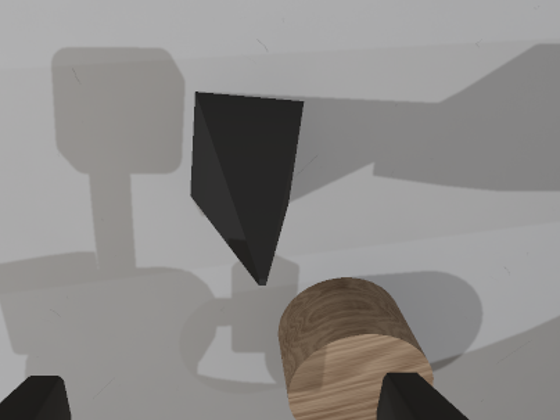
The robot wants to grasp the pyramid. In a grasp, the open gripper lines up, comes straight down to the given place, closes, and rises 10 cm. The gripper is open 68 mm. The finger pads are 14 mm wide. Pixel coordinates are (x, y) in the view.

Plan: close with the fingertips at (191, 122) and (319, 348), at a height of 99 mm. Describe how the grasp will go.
It's held firmly, and lifts cleanly.
